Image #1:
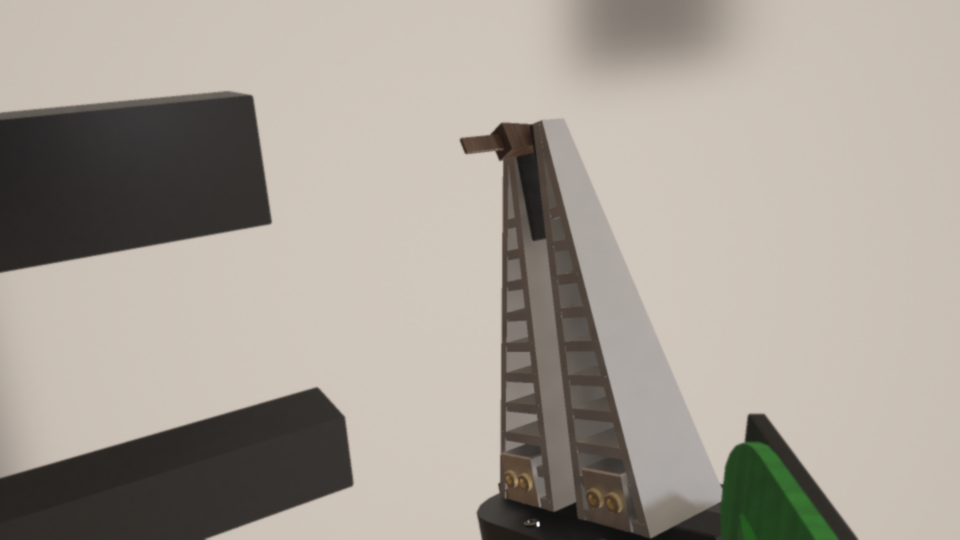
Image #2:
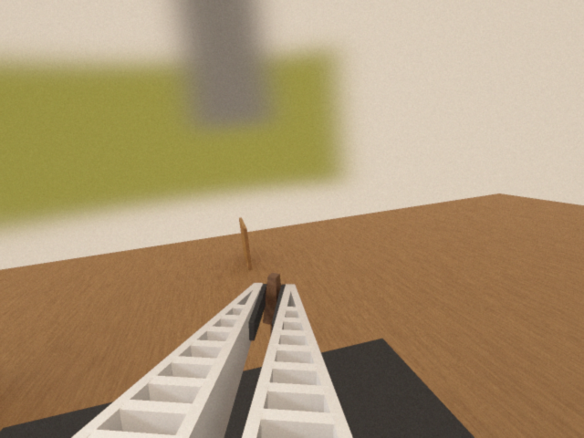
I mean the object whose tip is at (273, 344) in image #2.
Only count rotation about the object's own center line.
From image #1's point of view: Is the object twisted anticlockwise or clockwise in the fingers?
anticlockwise
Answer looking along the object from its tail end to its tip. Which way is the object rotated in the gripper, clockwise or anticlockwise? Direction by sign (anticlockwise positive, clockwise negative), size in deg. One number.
-17
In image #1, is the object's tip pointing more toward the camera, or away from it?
toward
